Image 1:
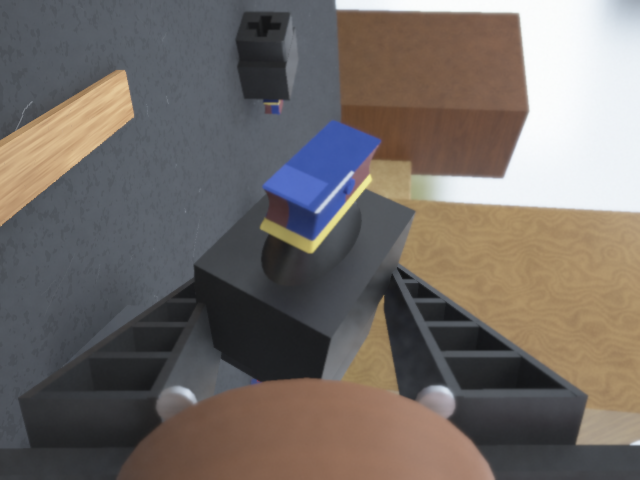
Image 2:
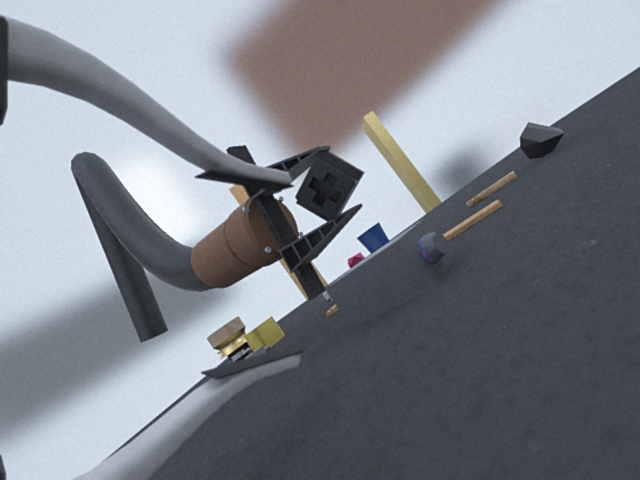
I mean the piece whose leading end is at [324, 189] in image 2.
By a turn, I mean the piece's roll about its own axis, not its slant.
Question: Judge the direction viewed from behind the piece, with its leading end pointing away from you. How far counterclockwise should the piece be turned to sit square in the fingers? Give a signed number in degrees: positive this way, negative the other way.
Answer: 29.9
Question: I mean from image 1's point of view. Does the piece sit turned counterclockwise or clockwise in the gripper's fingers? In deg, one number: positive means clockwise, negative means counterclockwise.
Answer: 29.9
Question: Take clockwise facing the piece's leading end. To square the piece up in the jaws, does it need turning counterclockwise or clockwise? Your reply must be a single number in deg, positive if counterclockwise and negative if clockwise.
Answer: -29.9
